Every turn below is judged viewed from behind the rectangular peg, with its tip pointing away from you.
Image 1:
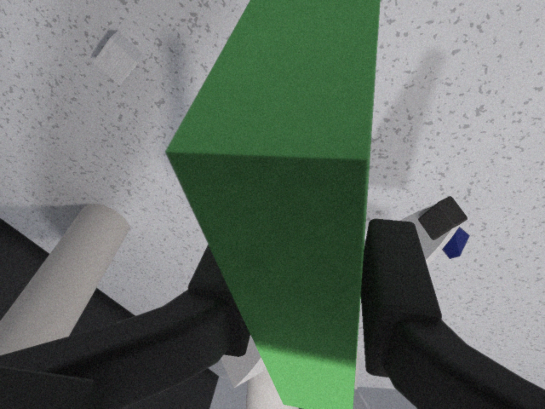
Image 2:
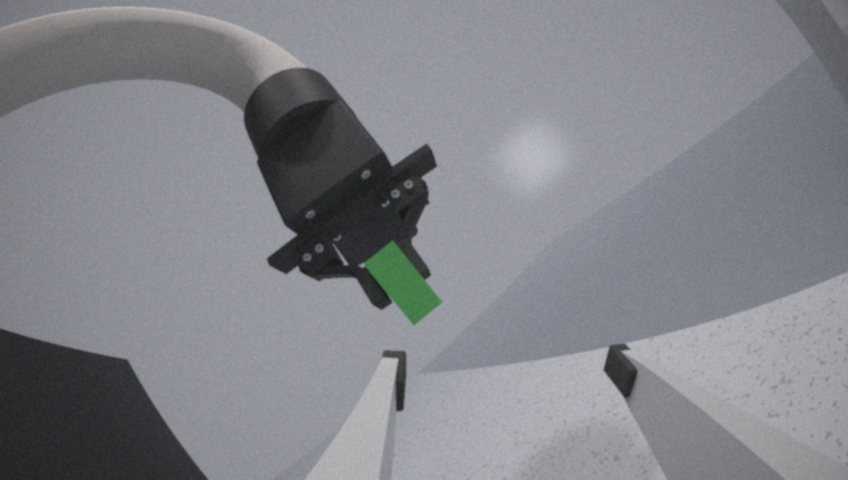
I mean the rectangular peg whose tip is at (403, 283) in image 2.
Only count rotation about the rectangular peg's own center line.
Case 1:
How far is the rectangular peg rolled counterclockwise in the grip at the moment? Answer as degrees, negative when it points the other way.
-4

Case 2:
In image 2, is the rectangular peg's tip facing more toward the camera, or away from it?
Toward
